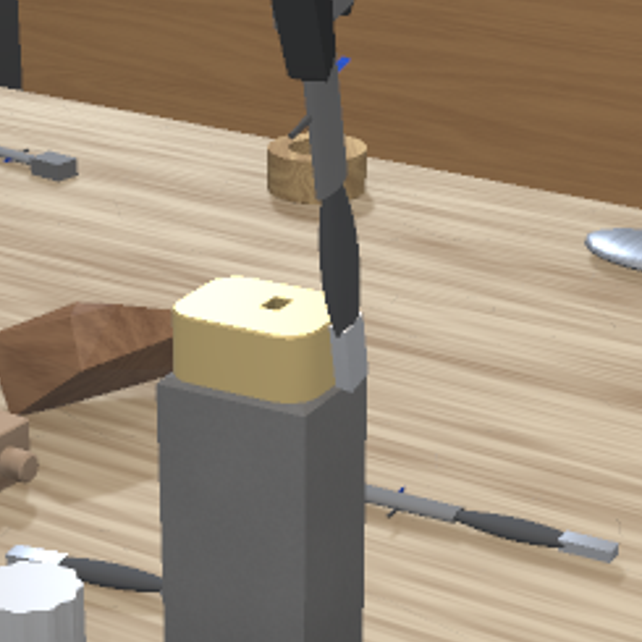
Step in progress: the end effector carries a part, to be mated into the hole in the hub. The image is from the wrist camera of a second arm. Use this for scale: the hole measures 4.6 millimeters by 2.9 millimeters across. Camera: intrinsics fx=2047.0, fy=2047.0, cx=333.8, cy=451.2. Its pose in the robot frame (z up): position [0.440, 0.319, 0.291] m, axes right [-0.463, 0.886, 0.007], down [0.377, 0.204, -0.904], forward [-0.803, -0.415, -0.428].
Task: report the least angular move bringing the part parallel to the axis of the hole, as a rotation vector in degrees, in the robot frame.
[5, -21, 0]

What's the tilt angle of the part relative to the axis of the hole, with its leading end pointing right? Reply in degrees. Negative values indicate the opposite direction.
5.2

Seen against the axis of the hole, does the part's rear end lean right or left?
Left

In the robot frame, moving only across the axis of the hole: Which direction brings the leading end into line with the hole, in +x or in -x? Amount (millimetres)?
-x, 21.7 mm

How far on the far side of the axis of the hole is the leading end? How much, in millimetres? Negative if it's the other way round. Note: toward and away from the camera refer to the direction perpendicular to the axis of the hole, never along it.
-30.2

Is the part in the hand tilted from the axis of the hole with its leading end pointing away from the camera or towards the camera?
Away

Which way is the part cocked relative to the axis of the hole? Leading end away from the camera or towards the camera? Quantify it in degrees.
Away, 21.0 degrees

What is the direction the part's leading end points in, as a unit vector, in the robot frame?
[-0.36, -0.09, -0.93]

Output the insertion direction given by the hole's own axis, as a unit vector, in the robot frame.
[0.00, 0.00, -1.00]

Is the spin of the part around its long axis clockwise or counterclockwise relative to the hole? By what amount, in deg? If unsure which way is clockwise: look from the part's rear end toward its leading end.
Hard to tell from this view: probably between 31.0 degrees clockwise and 7.0 degrees counterclockwise. I'd look again from closer, or from another side.
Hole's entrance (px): [276, 303]
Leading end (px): [352, 380]
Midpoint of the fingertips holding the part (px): [326, 38]
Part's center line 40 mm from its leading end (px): [326, 136]

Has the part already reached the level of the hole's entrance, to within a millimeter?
Yes
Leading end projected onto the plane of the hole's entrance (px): [352, 387]
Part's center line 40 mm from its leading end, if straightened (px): [355, 80]
